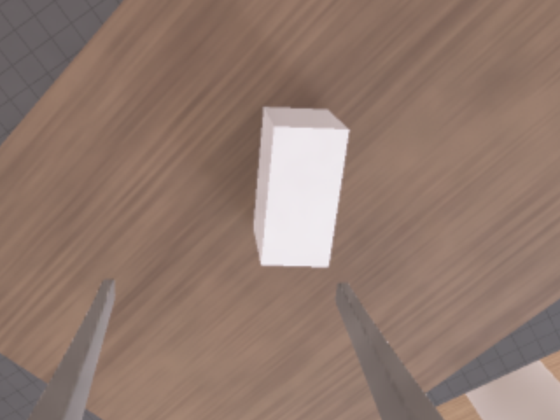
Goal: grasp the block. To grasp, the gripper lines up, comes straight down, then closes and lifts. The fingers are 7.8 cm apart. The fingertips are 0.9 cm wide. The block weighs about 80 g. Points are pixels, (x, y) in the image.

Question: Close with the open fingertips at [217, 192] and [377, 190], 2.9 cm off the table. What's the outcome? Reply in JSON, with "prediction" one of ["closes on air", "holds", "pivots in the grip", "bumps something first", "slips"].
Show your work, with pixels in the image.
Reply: Way in: clear.
The fingers overlap it by 0.8 cm from their tips.
Width at the pads: 3.3 cm
Once gripped, the pads press on it head-on.
Weight: about 80 g
Center of mass: [295, 185], 0.2 cm horizontally from the middle of where it's gripped
The pads can hold that.
Answer: {"prediction": "holds"}
